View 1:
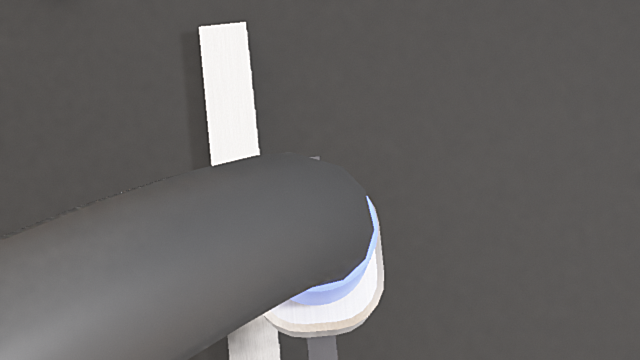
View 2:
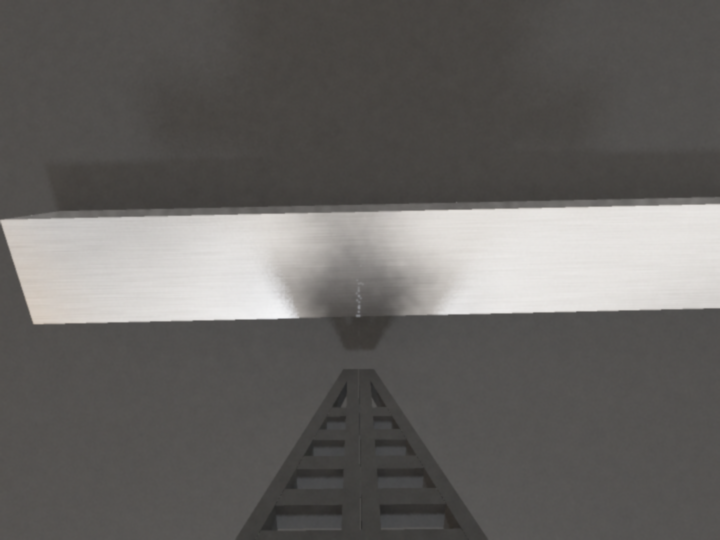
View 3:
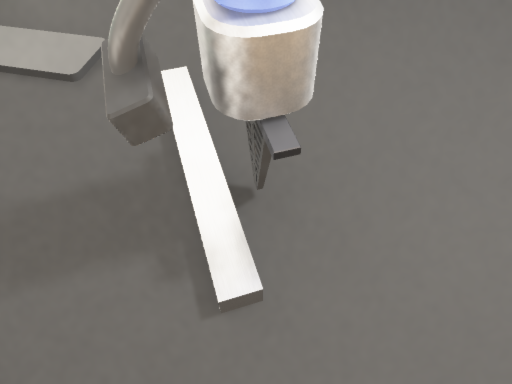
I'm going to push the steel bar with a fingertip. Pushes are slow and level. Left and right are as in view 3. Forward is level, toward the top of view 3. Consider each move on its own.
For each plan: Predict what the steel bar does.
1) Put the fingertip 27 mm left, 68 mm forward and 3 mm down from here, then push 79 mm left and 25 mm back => It slides, and turns counterclockwise by about 30° (seen from above).
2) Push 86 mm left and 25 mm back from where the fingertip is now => It slides, and turns clockwise by about 30° (seen from above).
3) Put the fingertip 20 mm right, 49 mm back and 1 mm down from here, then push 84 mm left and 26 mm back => It slides, and turns clockwise by about 25° (seen from above).
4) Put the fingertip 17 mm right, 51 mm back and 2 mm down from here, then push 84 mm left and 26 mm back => It slides, and turns clockwise by about 25° (seen from above).
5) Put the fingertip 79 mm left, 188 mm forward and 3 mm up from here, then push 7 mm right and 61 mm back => It slides along with almost no turn.
